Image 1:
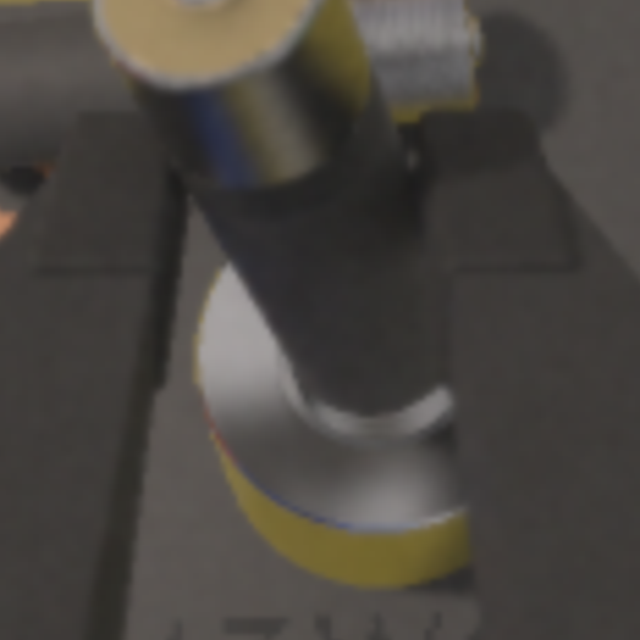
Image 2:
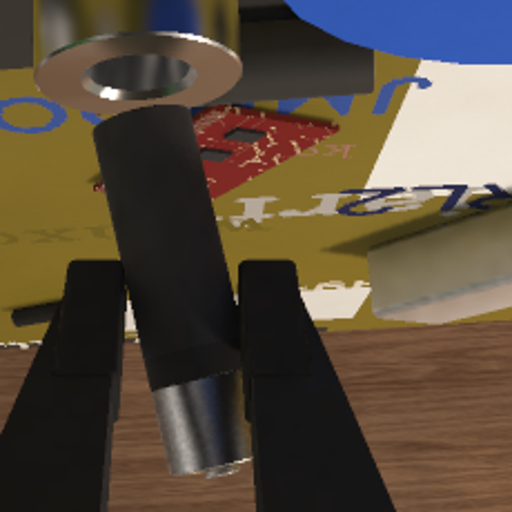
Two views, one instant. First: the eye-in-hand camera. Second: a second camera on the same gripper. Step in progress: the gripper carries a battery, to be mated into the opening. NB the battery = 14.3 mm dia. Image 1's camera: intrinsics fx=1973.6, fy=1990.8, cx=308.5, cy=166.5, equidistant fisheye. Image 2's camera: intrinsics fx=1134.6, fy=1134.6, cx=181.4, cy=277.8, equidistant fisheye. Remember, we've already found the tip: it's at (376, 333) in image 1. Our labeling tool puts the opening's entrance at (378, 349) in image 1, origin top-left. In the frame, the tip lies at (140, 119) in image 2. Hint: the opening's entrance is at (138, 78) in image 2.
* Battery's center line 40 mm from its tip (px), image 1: (250, 68)
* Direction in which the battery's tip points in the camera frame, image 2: [-0.23, -0.97, 0.11]
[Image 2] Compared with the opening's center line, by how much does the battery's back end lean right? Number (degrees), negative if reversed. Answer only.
10.2
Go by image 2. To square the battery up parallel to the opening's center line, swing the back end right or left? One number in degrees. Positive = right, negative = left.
-10.2
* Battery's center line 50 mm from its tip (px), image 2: (221, 465)
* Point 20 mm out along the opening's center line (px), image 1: (373, 264)
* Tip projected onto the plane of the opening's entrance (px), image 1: (378, 359)
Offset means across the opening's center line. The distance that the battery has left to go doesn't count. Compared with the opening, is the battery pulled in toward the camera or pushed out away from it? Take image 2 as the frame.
Pulled in
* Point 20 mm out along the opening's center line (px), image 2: (144, 210)
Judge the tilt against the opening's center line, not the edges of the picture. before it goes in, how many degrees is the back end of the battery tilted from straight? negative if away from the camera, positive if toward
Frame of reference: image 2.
-6.0°
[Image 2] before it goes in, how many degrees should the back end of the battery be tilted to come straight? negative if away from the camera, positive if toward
+6.0°
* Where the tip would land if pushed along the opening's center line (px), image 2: (138, 76)
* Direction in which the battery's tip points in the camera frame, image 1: [0.22, 0.48, 0.85]
